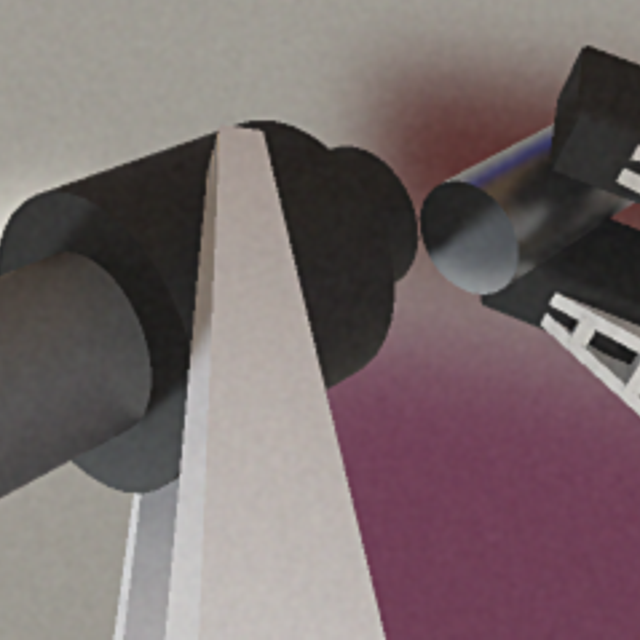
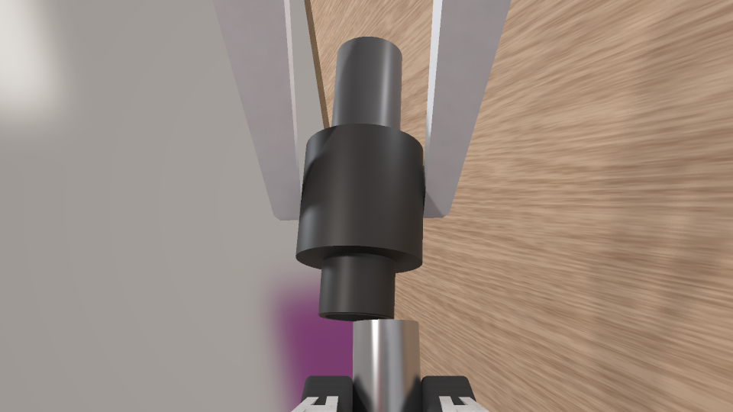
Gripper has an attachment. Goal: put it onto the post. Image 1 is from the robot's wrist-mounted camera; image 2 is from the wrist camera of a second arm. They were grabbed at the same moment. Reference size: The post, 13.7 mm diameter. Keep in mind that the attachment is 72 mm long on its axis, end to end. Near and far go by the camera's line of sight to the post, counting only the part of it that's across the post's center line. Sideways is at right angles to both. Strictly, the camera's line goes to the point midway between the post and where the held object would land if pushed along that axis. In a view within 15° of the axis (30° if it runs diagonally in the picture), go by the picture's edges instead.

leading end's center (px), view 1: (360, 216)
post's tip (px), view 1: (467, 237)
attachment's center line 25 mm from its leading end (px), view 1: (215, 283)
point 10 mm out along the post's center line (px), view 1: (414, 268)
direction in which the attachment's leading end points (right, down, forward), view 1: [0.70, -0.19, 0.69]
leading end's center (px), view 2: (356, 318)
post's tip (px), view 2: (385, 322)
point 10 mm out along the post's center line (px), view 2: (385, 274)
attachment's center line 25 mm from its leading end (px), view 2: (361, 216)
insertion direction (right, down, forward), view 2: [0.00, 0.95, -0.32]
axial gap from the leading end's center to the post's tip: 2.1 mm
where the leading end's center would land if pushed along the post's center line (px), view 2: (356, 327)
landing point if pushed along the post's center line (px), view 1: (371, 210)
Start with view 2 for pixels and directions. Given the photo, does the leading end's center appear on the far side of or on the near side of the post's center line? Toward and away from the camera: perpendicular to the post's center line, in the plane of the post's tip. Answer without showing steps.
far side
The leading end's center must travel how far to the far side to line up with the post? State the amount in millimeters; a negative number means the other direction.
-12.6
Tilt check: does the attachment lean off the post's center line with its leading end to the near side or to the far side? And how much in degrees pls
1° to the near side
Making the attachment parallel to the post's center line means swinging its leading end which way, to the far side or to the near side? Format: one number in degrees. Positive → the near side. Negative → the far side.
-1
